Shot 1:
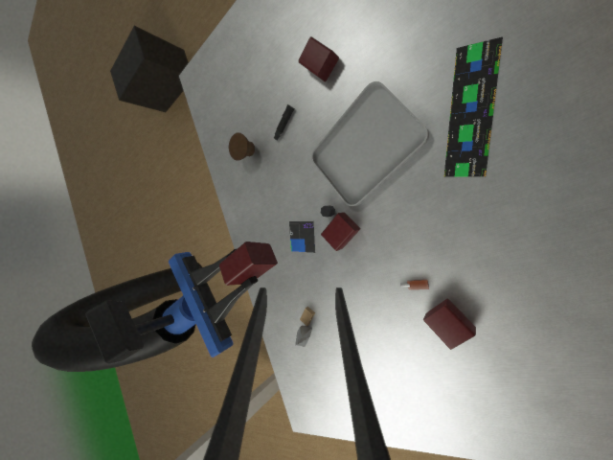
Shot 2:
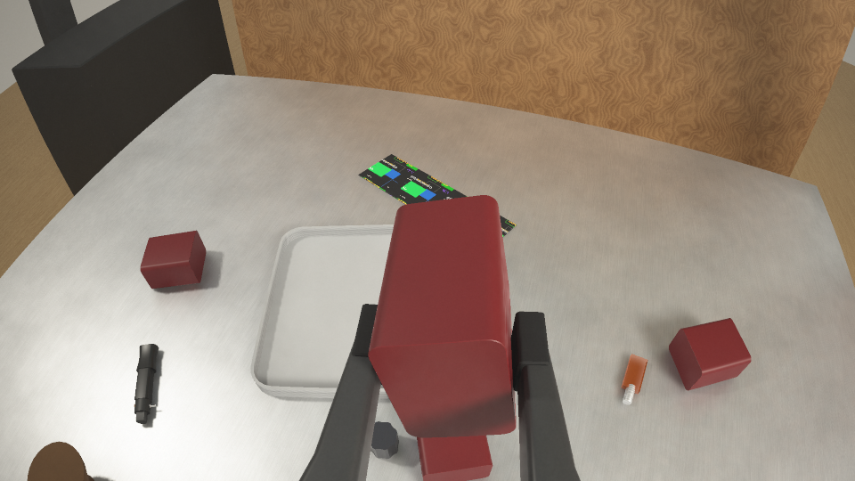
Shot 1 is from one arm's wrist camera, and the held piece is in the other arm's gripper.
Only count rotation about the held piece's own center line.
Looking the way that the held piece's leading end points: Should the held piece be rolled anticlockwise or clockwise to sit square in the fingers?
Clockwise
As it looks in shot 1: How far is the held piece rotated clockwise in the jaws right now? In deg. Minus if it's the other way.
11
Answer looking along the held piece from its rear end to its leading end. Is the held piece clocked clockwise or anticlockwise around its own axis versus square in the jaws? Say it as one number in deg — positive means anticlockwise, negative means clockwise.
11
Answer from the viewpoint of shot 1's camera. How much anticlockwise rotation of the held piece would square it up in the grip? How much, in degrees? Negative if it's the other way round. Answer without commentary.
11
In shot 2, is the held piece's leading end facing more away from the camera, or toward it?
Away
